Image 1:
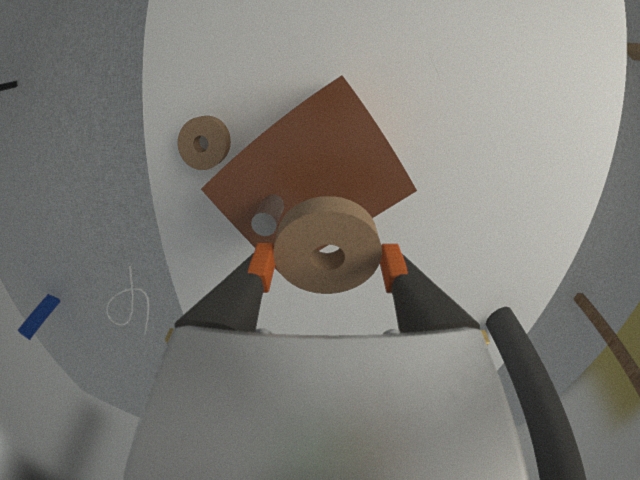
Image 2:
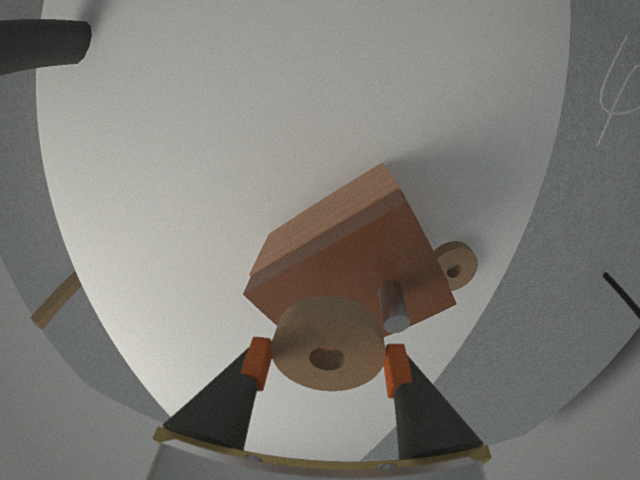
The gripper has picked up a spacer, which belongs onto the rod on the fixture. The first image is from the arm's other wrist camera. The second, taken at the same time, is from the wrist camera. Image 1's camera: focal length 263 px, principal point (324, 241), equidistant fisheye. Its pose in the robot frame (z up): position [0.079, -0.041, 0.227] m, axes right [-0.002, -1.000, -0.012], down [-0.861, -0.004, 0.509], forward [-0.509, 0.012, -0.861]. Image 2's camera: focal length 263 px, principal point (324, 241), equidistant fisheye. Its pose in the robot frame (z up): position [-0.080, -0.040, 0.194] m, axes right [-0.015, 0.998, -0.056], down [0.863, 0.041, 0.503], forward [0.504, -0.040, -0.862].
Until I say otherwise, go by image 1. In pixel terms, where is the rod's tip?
(263, 224)
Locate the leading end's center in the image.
(327, 240)
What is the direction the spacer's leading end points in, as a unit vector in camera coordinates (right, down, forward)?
[-0.02, -0.61, 0.79]
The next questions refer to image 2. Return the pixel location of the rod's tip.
(396, 324)
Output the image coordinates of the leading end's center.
(329, 338)
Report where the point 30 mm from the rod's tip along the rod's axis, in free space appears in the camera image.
(406, 375)
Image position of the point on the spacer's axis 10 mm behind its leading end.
(327, 354)
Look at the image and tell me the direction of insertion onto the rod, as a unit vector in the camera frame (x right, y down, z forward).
[0.06, -0.50, 0.86]
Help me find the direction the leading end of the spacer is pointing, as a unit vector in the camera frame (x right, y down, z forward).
[0.08, -0.39, 0.92]
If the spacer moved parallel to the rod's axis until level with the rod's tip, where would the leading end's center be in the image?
(330, 319)
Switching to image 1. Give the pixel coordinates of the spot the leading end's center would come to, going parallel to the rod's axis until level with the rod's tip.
(327, 229)
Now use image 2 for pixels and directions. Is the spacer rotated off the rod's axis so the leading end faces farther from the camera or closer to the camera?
farther
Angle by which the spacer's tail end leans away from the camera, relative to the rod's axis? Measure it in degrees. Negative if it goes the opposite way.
-7
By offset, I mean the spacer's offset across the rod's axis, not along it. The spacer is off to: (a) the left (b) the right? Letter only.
a
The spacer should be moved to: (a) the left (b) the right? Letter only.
b
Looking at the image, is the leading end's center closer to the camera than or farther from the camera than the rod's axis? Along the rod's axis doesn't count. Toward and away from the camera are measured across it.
closer
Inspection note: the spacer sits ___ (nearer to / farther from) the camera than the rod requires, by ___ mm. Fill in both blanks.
Nearer to, 8.1 mm
